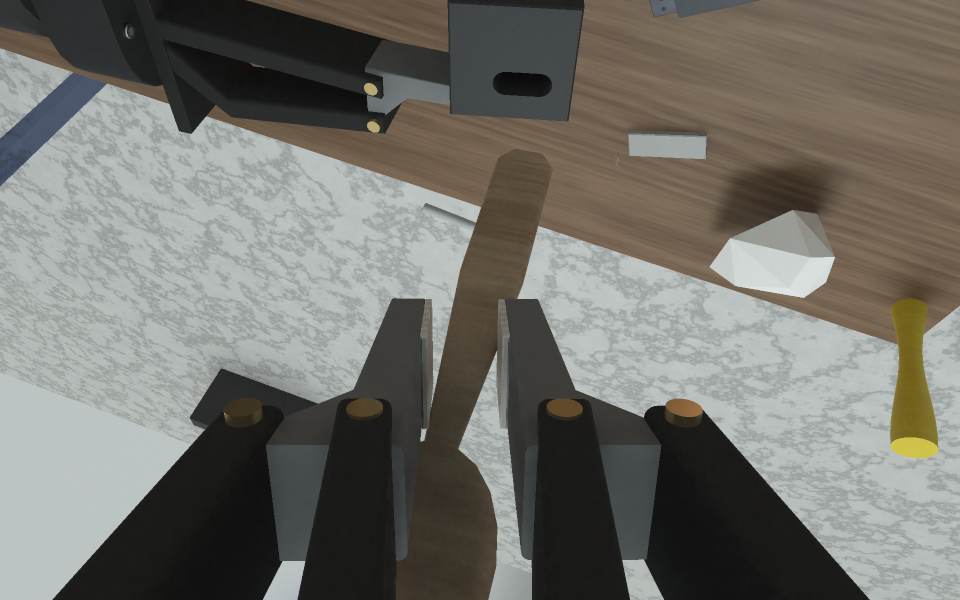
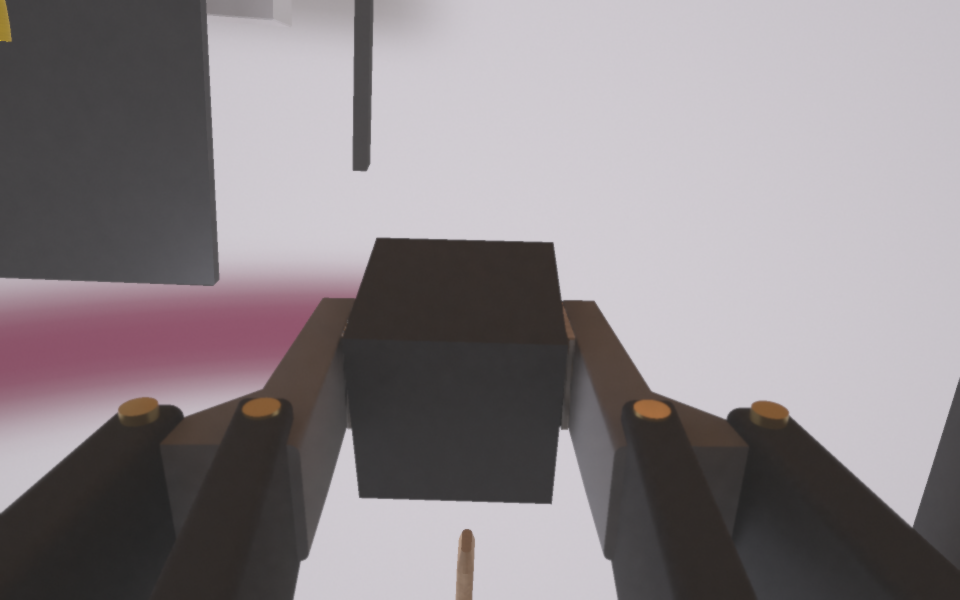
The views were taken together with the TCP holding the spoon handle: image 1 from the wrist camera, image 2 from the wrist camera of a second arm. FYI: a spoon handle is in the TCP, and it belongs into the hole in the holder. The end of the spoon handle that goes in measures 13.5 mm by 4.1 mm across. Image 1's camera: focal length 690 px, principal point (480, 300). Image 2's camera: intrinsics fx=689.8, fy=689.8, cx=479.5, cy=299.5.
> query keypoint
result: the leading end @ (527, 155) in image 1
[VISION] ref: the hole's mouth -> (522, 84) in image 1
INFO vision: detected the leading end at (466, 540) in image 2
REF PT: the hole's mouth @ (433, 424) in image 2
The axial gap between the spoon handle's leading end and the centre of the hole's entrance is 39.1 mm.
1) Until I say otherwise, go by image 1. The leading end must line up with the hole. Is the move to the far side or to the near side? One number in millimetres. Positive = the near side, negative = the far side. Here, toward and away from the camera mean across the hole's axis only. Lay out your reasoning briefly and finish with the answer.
Image 1: leading end at (527, 155), hole at (522, 84)
Image 2: leading end at (466, 540), hole at (433, 424)
Let g be the gap along the axis, d the offset away from image 1's camera, and s the offset to the right in image 1
s ≈ 2.6 mm
In image 1 it looks 16.1 mm out along the axis: 0.56 g + 0.83 d - 0.01 s = 16.1
In image 2 it looks 27.9 mm out along the axis: 0.74 g - 0.08 d - 0.66 s = 27.9
Solving: g = 39.3 mm, d = -7.1 mm
=> -7.1

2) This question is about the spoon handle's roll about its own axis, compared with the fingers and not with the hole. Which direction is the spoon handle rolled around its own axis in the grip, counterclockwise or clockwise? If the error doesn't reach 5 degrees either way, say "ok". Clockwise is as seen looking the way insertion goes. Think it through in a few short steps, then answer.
Across its leading end, its midline runs from (511, 152) to (544, 157)
Square in the fingers, that would run from (511, 152) to (544, 157)
So it's rolled about 0°
=> ok

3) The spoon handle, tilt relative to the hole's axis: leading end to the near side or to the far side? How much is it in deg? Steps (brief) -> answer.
If it were straight, the spoon handle would be seen about 39° from end-on
It's seen about 41° from end-on
Its tail end leans 41 - 39 = 2° to the far side, so its leading end points to the near side
=> 2 degrees to the near side

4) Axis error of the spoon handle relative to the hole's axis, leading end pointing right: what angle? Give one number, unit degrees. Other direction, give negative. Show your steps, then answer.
Leading end at (527, 155)
50 mm back along its center line: (478, 319)
If it were straight, that would be at (518, 321)
The difference has a component of 40.1 px left
At about 5.09 px/mm, that's 40.1 / 5.09 = 7.9 mm
Its tail end leans asin(7.9 / 50) = 9° that way, so its leading end points right
=> 9
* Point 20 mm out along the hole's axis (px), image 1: (519, 128)
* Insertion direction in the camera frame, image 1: [0.08, -0.78, 0.62]
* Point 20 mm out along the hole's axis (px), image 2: (435, 492)
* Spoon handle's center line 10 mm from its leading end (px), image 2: (465, 572)
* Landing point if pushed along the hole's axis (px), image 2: (467, 417)
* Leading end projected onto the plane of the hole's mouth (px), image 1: (533, 63)
